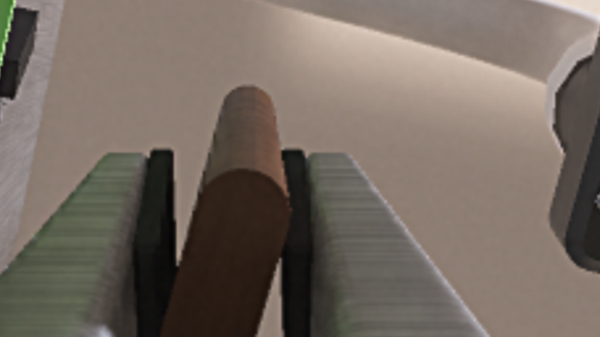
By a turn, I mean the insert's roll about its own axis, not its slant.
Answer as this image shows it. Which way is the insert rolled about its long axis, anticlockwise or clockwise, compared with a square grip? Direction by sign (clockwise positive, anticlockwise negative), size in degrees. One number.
16

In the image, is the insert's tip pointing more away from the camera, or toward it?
away
